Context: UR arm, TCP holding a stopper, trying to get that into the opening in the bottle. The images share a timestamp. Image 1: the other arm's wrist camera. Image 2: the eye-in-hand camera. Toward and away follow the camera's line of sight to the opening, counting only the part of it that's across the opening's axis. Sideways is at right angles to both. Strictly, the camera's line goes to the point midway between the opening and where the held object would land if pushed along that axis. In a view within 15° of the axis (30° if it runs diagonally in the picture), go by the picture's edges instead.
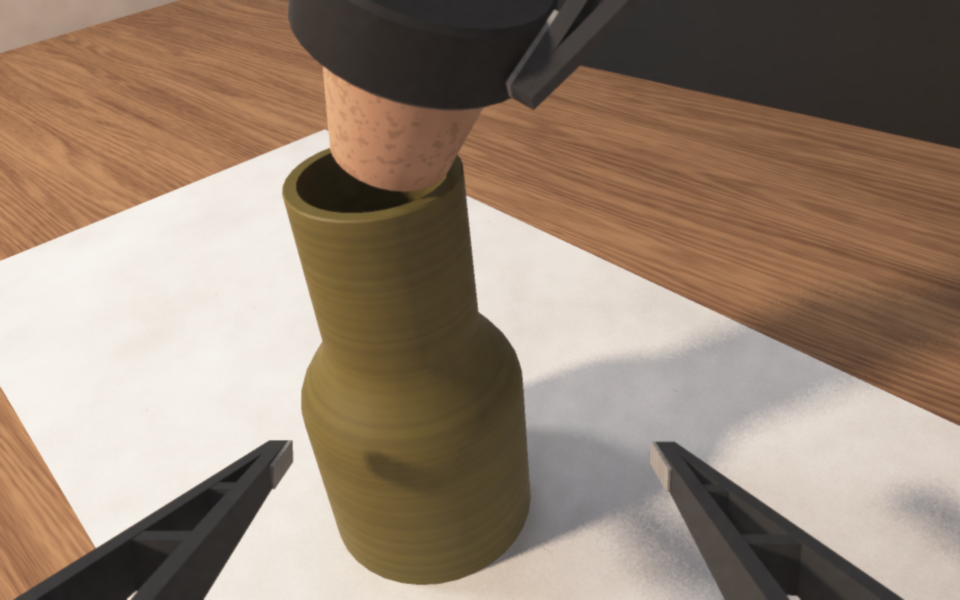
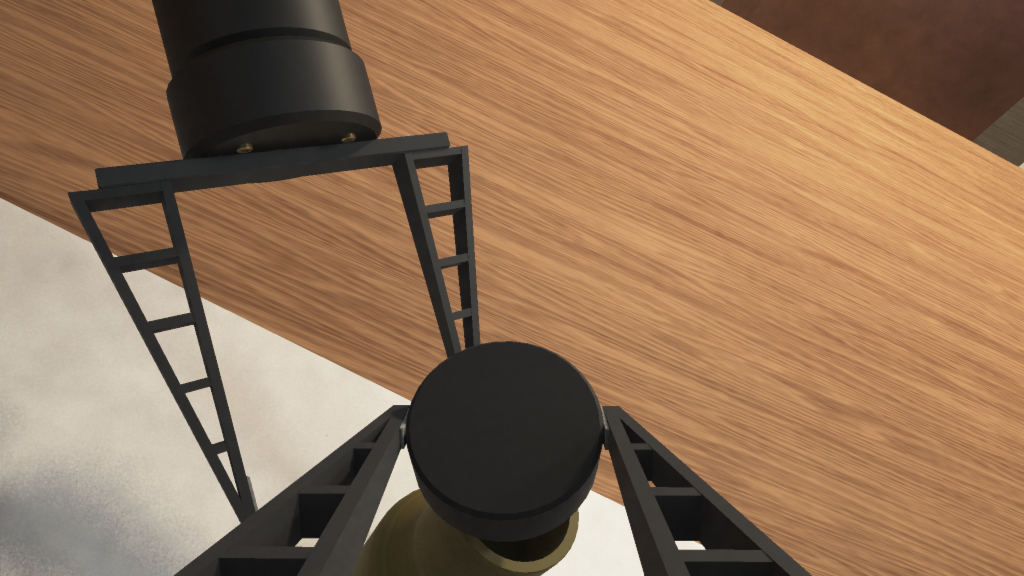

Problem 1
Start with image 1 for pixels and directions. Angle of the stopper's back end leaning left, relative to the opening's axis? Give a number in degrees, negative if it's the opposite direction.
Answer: -17
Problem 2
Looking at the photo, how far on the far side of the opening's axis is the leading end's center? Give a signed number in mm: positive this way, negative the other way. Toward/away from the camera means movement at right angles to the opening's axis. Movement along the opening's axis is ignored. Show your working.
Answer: Image 1: leading end at (390, 150), opening at (372, 173)
Image 2: leading end at (507, 491), opening at (517, 501)
Let g be the gap along the axis, d the offset away from image 1's camera, and s the offset to the right in image 1
s ≈ 4.6 mm
In image 1 it looks 4.1 mm out along the axis: 0.9 g + 0.44 d - 0.01 s = 4.1
In image 2 it looks -3.8 mm across the axis (down is positive): 0.99 d - 0.11 s = -3.8
Solving: g = 6.2 mm, d = -3.3 mm
So: -3.3
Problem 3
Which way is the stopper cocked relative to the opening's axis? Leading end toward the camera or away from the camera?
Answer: away
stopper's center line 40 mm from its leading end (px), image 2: (504, 420)
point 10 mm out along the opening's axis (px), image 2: (531, 488)
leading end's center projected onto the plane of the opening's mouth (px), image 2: (499, 500)
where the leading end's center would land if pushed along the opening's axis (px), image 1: (395, 177)
